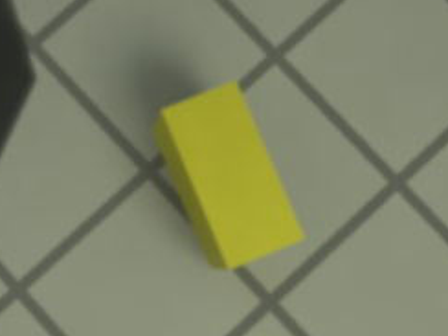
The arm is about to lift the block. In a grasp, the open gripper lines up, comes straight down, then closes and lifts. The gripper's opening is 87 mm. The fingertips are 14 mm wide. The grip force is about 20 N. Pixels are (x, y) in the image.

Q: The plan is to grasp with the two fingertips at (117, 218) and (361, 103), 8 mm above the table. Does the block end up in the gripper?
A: Yes.
